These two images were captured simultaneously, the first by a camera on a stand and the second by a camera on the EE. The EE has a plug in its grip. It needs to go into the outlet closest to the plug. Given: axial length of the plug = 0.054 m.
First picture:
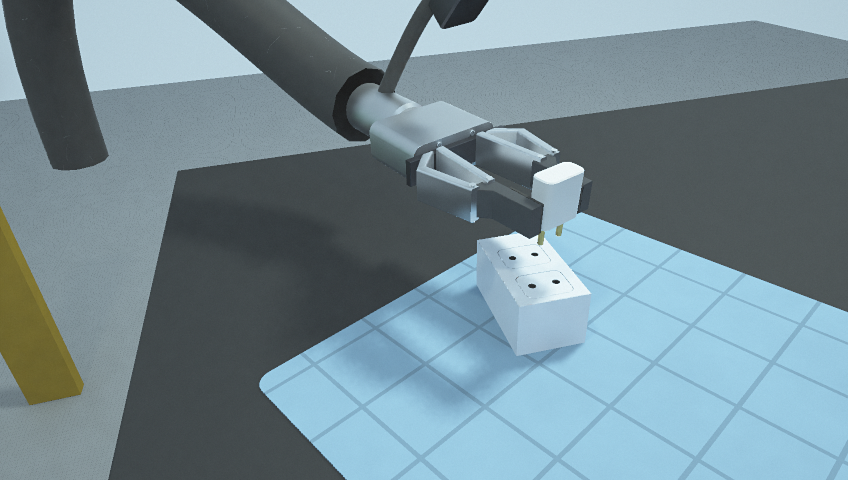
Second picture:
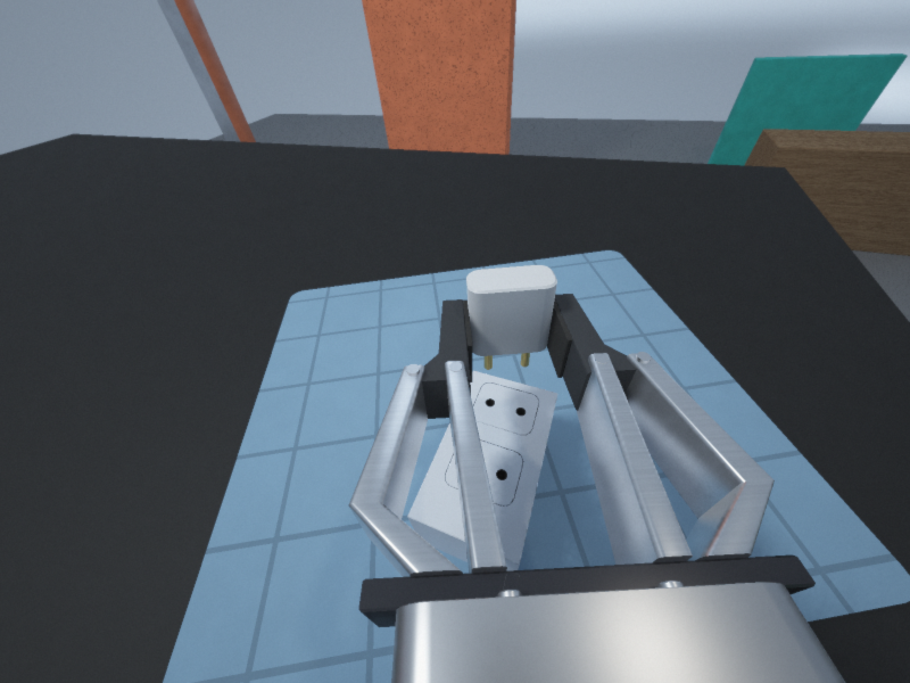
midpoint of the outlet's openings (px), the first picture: (544, 283)
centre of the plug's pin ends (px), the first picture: (549, 239)
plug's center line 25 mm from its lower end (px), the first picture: (553, 209)
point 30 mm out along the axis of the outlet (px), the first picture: (546, 249)
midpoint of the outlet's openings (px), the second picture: (505, 407)
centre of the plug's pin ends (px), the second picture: (506, 366)
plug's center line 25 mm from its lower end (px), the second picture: (508, 329)
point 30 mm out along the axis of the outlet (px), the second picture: (507, 376)
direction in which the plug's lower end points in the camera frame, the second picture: [0.07, 0.73, 0.68]
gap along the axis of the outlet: 38.3 mm
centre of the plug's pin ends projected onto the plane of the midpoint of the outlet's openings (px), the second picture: (503, 406)
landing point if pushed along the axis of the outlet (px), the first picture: (545, 283)
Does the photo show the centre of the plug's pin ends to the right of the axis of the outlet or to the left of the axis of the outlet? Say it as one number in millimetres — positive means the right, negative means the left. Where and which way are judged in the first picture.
1.1
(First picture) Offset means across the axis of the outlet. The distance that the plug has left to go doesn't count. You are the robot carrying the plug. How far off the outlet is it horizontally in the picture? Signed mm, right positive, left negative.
+1.1 mm
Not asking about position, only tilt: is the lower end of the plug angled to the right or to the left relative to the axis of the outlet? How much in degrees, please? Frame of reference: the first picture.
3° left
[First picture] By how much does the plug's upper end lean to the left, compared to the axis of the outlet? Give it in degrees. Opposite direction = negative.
-3
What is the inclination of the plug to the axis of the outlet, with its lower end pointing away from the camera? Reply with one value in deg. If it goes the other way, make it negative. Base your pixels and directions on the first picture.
2
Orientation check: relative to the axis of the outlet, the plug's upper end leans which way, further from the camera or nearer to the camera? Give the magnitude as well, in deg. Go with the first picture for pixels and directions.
2° nearer
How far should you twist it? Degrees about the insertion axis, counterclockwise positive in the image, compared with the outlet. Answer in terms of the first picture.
-24
